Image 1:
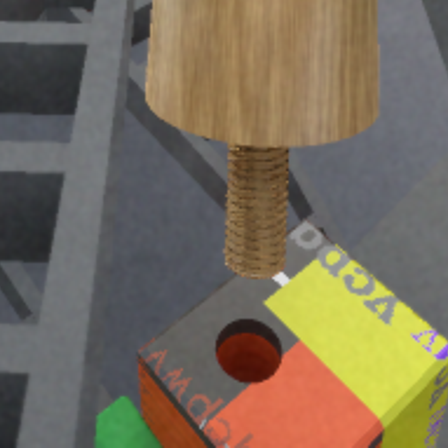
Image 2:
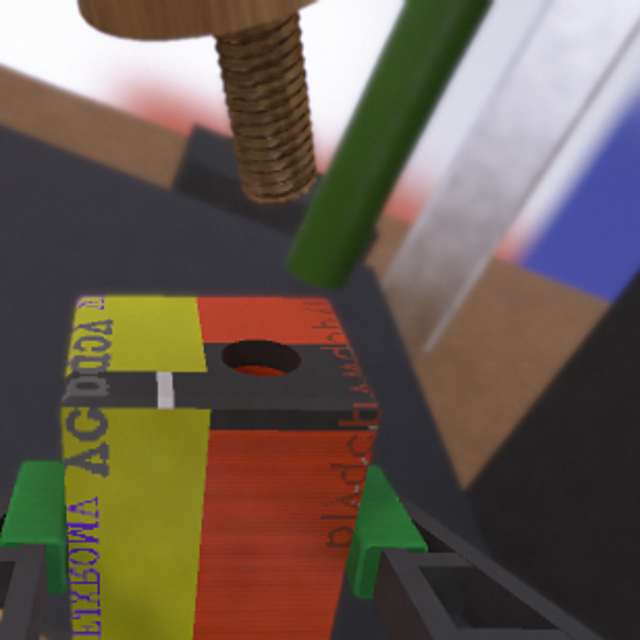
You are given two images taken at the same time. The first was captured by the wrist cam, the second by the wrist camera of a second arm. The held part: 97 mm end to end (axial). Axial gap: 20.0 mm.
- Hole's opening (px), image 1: (248, 350)
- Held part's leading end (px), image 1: (254, 262)
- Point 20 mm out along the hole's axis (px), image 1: (252, 260)
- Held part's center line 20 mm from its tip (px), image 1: (259, 115)
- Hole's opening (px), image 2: (260, 357)
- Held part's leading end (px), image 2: (280, 181)
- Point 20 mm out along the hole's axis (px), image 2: (281, 183)
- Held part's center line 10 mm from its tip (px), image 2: (265, 89)
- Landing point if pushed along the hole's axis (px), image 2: (259, 355)
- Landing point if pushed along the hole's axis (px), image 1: (251, 352)

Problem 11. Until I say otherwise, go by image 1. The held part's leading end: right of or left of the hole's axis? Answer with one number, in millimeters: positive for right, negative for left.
0.4

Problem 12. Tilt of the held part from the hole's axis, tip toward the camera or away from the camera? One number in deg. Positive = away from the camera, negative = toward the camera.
-24

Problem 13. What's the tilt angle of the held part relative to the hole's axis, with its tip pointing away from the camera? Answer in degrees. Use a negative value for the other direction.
-24
